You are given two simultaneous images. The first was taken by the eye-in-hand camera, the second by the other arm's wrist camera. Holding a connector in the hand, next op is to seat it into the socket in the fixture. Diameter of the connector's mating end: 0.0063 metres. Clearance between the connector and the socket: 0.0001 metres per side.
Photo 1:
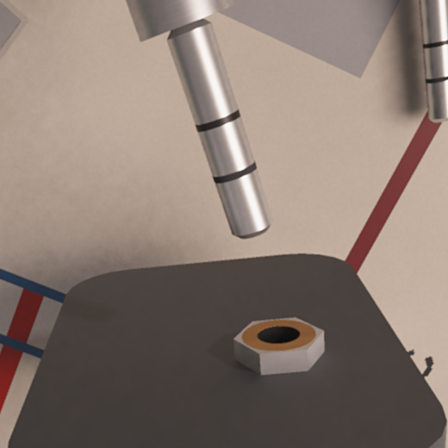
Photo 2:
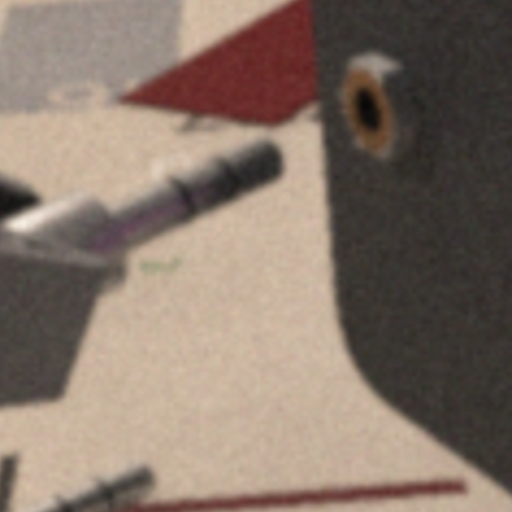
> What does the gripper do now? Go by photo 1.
Swing the connector's tail end 14° right, pivoting on its tip. Shift the connector 3 mm right and 1 mm towards the camera. Then slide it straight in.
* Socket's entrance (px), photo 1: [278, 334]
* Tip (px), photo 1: [254, 232]
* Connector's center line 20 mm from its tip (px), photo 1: [210, 98]
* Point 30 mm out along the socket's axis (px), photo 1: [268, 137]
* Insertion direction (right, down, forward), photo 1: [0.11, 0.90, 0.42]
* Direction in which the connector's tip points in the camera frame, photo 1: [0.34, 0.86, 0.37]
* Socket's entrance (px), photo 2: [367, 110]
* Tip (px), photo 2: [272, 155]
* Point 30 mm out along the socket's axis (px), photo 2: [168, 169]
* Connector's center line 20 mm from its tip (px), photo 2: [155, 211]
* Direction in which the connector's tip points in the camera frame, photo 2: [0.74, -0.32, 0.60]
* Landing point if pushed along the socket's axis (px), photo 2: [379, 123]
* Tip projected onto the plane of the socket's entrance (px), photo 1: [260, 333]
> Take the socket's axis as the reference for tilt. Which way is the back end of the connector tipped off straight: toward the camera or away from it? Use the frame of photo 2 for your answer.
The back end is tipped toward the camera.
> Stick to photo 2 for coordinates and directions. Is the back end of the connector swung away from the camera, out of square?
No
